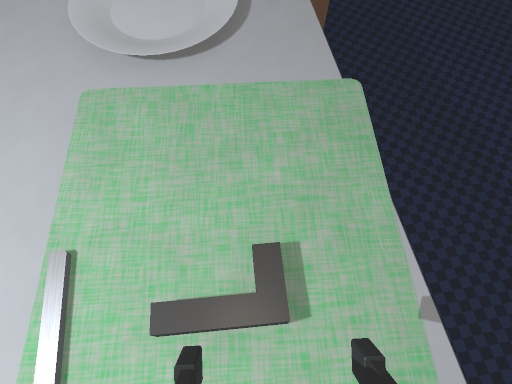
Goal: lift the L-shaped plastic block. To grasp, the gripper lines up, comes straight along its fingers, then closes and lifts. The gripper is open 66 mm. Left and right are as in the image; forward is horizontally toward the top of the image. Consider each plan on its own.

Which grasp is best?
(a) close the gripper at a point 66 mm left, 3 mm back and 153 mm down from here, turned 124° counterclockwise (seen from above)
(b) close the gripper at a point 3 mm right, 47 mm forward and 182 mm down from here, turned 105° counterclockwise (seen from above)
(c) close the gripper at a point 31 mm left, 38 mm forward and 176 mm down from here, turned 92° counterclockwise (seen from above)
(c)
